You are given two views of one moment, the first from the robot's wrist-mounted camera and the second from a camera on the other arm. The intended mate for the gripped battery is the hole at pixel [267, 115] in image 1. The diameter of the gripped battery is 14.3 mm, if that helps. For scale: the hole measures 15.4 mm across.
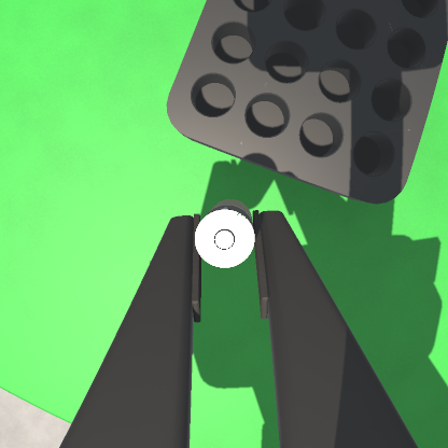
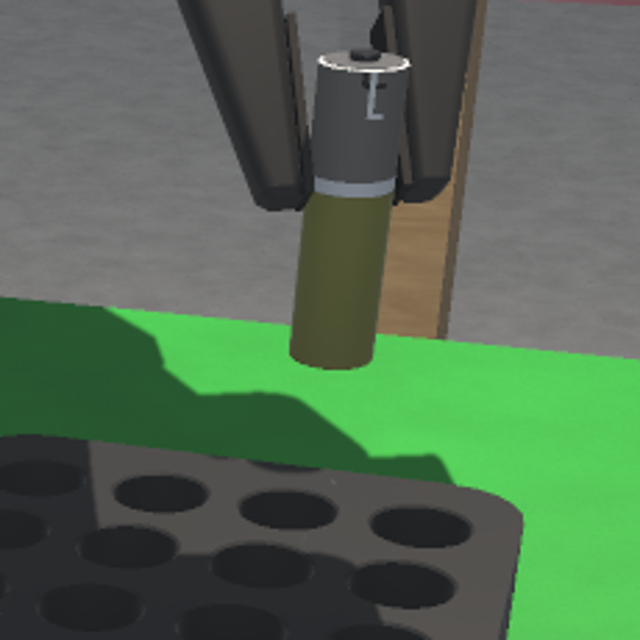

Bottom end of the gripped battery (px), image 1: (230, 220)
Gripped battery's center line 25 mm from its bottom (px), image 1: (227, 228)
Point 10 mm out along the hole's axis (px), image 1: (269, 111)
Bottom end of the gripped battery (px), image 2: (330, 357)
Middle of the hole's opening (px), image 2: (287, 508)
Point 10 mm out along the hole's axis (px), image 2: (292, 450)
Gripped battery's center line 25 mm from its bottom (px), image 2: (346, 213)
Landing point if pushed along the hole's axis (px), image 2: (324, 419)
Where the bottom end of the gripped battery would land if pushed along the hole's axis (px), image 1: (230, 217)

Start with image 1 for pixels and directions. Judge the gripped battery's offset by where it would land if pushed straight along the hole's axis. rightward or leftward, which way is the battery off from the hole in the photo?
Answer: leftward

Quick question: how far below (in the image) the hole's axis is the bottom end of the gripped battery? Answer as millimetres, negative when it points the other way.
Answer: 36.0
